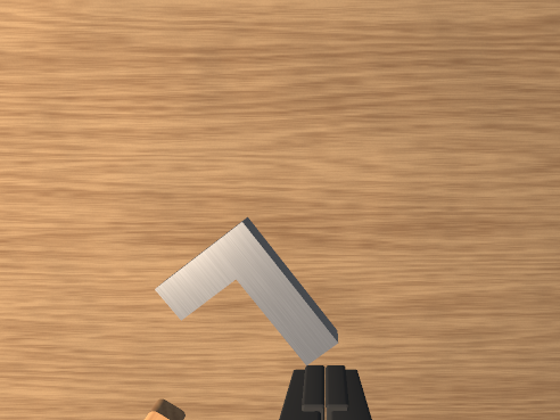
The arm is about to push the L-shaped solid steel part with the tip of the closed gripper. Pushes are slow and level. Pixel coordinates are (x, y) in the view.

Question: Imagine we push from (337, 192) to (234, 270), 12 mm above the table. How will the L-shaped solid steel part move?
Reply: It slides, and turns counterclockwise by about 35° (seen from above).
